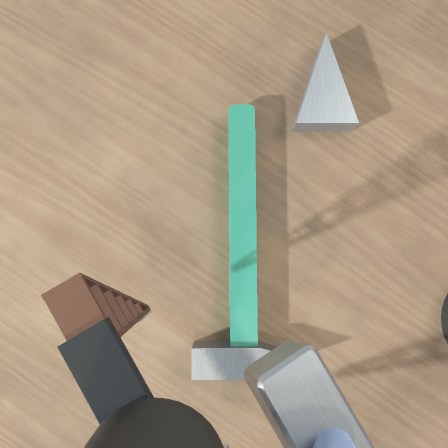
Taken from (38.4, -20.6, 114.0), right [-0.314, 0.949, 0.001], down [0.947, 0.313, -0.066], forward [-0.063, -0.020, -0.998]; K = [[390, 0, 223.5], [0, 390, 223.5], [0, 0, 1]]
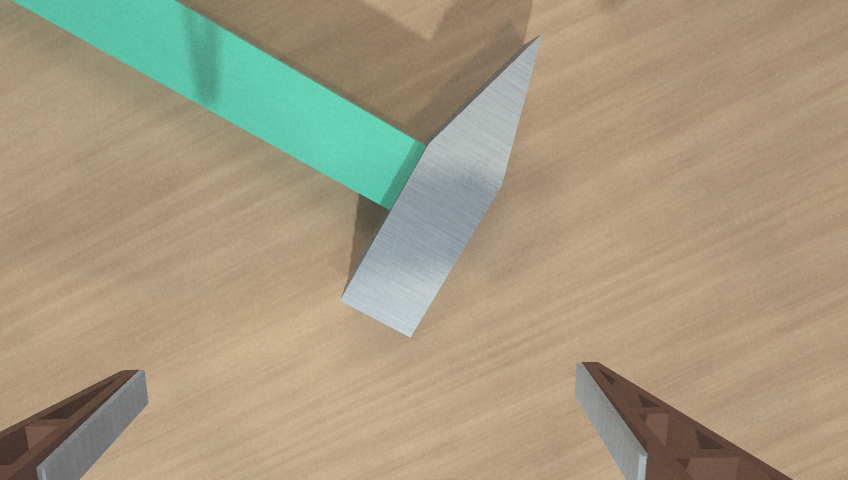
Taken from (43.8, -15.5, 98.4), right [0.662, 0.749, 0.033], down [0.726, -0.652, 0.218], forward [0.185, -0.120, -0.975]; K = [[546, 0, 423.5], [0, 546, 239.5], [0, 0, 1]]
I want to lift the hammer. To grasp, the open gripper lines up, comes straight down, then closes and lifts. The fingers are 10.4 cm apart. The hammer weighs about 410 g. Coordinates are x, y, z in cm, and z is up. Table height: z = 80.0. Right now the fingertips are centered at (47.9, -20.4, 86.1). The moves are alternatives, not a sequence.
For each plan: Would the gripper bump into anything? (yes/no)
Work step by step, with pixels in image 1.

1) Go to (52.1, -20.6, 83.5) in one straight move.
Path of the gripper's tip: (183, 380) to (166, 422)
Height above the table: 6.1 cm to 3.5 cm
Nothing is in the way.
Answer: no

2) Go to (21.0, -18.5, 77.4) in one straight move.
Path of the gripper's tip: (183, 380) to (301, 84)
Height above the table: 6.1 cm to -2.6 cm
After 15.1 cm, a finger hits the hammer at (228, 142).
Answer: yes

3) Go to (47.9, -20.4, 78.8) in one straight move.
Path of the gripper's tip: (183, 380) to (192, 352)
Height above the table: 6.1 cm to -1.2 cm
After 6.1 cm, a finger hits the table at (218, 413).
Answer: yes
